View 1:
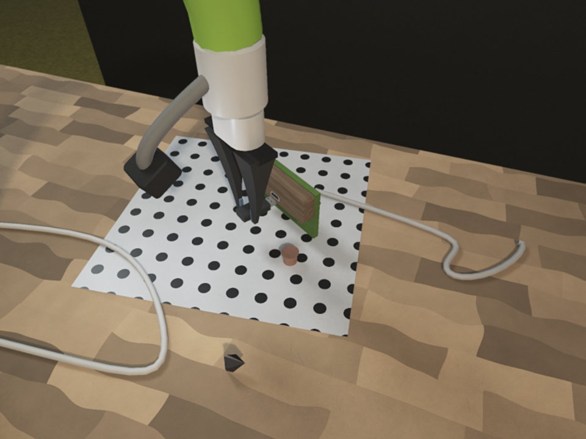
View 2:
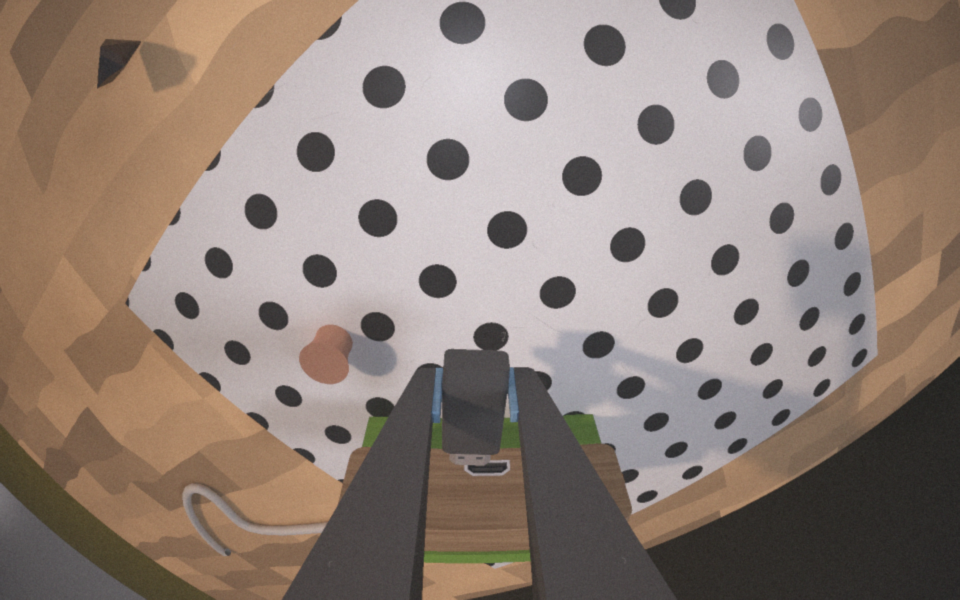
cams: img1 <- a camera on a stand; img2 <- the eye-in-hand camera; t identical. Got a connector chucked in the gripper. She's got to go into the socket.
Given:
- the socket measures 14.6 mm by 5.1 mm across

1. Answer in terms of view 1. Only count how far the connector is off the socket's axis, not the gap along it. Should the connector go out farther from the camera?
Yes
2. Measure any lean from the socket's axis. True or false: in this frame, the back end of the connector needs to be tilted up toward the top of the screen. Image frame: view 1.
False
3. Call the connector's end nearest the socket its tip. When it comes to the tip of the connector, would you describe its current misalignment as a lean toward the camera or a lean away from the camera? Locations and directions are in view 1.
Toward
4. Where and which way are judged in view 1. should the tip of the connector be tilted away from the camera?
yes
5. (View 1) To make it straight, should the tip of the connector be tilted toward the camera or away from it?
The tip should be tilted 2.3° away from the camera.
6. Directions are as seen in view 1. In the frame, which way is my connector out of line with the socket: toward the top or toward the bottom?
bottom
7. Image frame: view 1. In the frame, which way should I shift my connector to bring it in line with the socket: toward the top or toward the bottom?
top
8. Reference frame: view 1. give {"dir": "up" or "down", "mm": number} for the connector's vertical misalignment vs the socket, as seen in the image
{"dir": "down", "mm": 2.9}
